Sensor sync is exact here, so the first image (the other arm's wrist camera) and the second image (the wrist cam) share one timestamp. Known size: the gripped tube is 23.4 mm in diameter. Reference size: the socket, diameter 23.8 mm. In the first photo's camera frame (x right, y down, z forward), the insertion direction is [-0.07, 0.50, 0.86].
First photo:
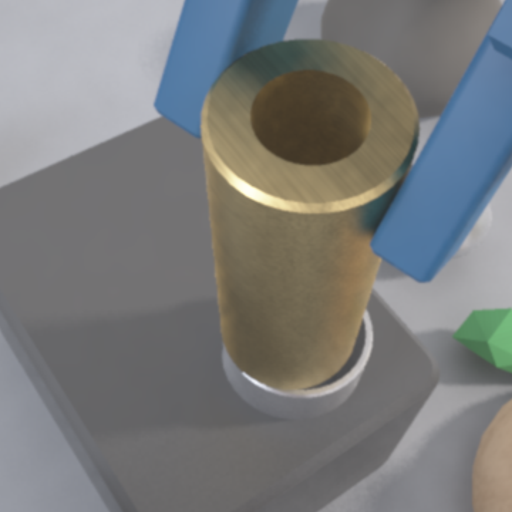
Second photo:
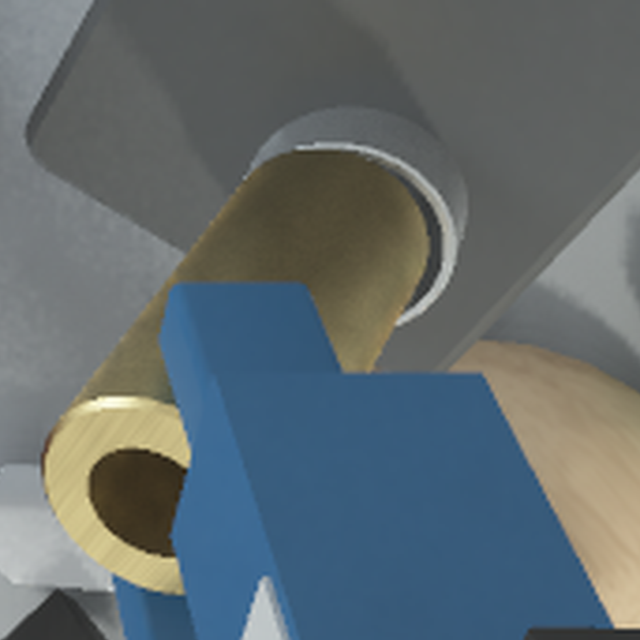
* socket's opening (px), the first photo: (298, 327)
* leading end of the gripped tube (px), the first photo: (288, 325)
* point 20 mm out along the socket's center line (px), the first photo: (313, 263)
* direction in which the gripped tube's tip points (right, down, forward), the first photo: [-0.01, 0.42, 0.91]
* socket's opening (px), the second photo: (337, 244)
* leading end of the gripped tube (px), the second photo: (325, 237)
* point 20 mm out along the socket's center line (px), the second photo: (301, 334)
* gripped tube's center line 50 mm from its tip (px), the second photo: (166, 478)
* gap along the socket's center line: 1.4 mm
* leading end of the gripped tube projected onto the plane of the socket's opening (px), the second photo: (327, 232)
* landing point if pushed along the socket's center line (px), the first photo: (288, 329)
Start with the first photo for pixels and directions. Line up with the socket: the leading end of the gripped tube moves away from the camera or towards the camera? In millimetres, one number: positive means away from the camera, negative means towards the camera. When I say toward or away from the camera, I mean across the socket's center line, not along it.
+0.8
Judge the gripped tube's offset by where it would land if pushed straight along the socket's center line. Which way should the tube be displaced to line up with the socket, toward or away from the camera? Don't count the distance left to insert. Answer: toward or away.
away
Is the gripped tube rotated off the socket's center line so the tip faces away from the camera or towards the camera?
away
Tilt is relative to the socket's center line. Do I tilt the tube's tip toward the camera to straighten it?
Yes.
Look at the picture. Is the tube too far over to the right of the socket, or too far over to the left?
left
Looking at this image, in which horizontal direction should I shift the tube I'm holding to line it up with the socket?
To the right.
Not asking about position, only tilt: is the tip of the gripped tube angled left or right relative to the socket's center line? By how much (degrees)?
right, 2°
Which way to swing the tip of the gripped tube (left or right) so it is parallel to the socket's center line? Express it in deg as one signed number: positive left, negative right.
+2
